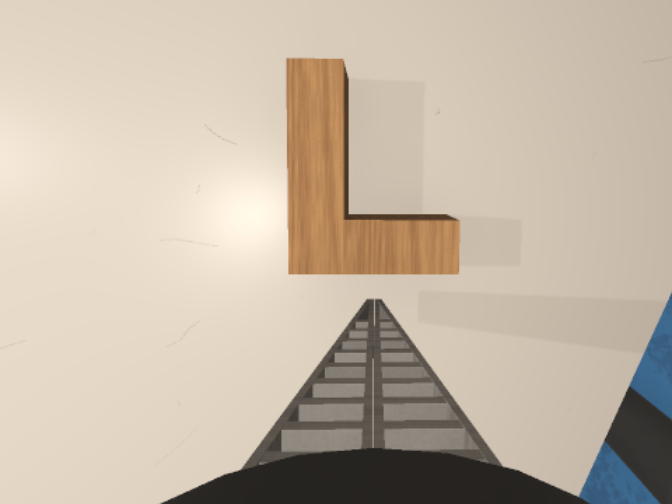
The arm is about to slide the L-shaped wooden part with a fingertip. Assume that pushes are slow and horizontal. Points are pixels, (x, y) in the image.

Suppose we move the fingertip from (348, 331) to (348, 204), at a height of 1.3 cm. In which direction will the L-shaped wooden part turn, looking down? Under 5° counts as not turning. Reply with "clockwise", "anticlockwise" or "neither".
neither
